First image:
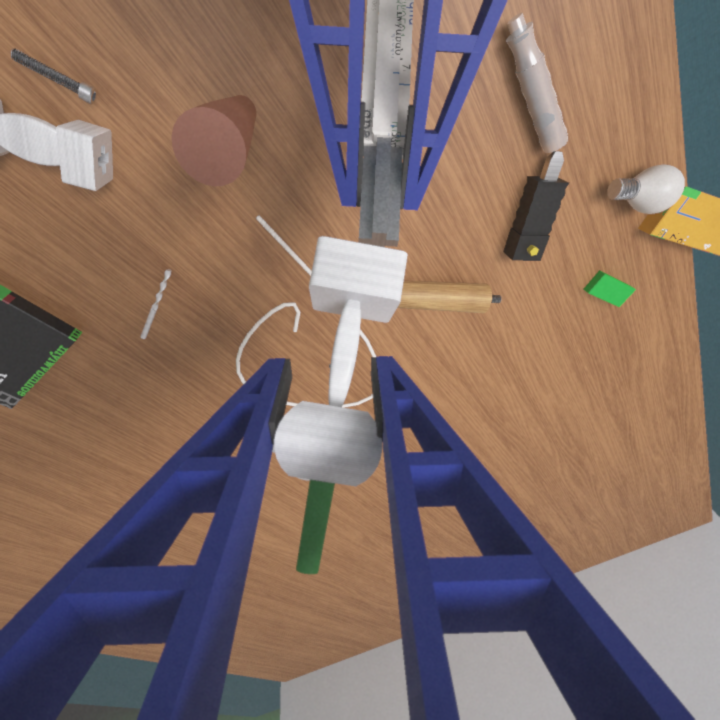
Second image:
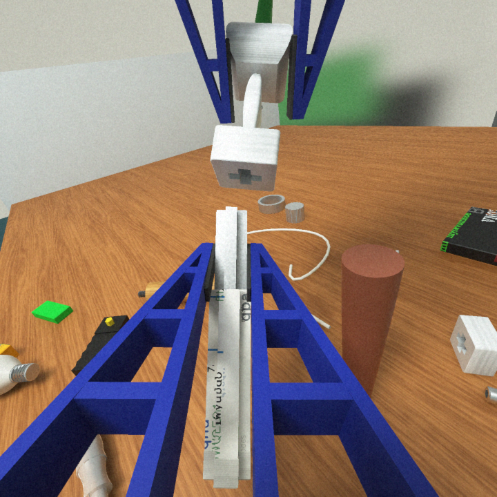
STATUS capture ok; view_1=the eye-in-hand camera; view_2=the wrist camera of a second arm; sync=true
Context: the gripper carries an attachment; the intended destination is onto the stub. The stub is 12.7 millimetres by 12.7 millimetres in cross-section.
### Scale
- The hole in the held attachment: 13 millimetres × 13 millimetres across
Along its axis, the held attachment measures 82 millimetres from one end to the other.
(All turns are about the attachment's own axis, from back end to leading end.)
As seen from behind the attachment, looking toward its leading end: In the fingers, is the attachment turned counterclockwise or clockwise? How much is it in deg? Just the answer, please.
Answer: Clockwise, 3°
